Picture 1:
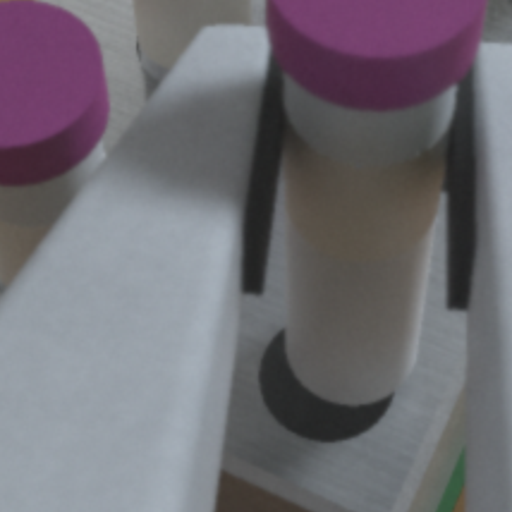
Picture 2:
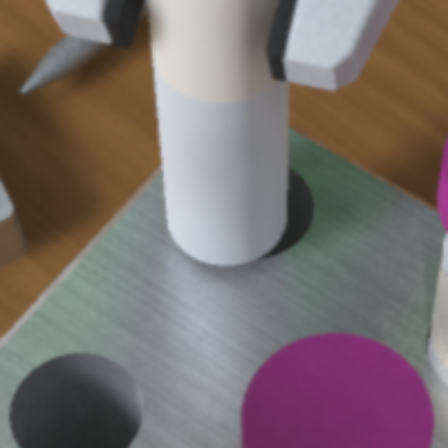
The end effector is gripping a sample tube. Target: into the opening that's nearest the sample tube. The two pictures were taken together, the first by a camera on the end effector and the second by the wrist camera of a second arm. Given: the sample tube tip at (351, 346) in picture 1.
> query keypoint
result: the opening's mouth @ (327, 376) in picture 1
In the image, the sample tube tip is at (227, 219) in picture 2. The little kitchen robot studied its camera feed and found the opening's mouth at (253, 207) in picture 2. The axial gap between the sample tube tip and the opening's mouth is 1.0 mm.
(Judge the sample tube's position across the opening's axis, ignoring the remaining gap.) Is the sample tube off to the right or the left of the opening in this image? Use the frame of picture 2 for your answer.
The left

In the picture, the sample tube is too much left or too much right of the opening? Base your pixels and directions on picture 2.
Too much left

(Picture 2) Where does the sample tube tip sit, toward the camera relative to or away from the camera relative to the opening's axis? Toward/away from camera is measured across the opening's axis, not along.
toward
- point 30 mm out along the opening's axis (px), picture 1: (333, 241)
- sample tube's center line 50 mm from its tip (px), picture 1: (369, 89)
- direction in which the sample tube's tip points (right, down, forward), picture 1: [-0.01, 0.61, 0.80]
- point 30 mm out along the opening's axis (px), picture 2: (251, 53)
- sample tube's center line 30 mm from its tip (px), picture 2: (221, 65)
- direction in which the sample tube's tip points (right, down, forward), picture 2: [-0.03, 0.57, 0.82]
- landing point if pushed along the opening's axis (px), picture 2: (227, 224)
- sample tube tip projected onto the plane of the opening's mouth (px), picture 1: (350, 351)
